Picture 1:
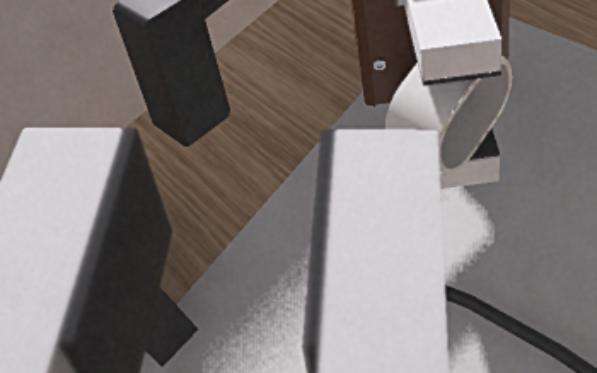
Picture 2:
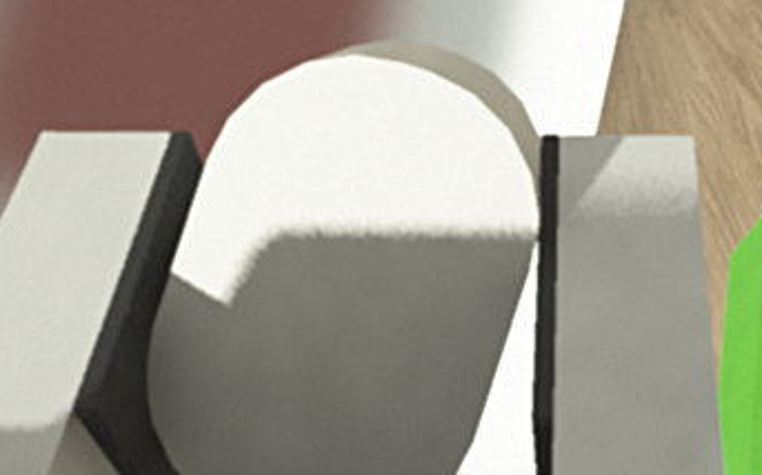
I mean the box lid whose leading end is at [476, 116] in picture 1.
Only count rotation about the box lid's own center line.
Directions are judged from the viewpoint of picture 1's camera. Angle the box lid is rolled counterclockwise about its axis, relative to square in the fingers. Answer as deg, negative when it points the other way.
18

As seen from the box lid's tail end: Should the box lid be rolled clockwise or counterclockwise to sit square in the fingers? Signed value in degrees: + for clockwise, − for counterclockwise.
-18

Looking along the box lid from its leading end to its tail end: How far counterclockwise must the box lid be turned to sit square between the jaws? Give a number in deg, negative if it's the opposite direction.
-18
